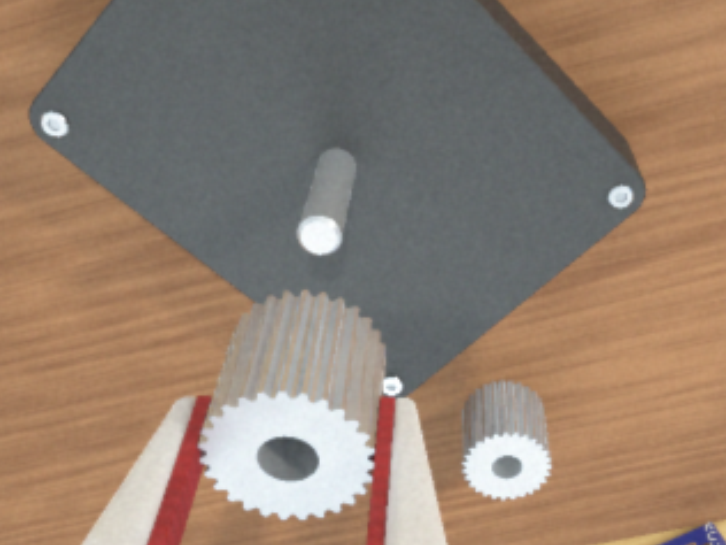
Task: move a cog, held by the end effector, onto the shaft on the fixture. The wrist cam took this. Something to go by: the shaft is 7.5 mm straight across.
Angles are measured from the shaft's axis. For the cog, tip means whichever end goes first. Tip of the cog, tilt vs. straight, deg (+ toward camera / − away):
2°

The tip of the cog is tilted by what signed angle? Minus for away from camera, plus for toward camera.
+2°

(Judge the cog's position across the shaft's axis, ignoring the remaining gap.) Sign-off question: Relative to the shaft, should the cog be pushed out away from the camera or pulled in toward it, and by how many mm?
In toward the camera, 1 mm

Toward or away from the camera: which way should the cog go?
Toward the camera

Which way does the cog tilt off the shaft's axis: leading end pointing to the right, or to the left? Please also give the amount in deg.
Left, 1°

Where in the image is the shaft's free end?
(318, 237)

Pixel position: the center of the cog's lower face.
(309, 353)

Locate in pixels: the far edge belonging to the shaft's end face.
(315, 252)

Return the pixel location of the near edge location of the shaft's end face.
(322, 222)

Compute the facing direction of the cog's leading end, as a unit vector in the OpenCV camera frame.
[-0.01, -0.60, 0.80]

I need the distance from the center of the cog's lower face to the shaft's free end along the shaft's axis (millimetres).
32 mm

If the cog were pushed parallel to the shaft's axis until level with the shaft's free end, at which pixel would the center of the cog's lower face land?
(333, 245)

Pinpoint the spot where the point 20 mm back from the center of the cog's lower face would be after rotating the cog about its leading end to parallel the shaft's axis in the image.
(288, 445)

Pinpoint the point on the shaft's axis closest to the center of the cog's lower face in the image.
(291, 344)
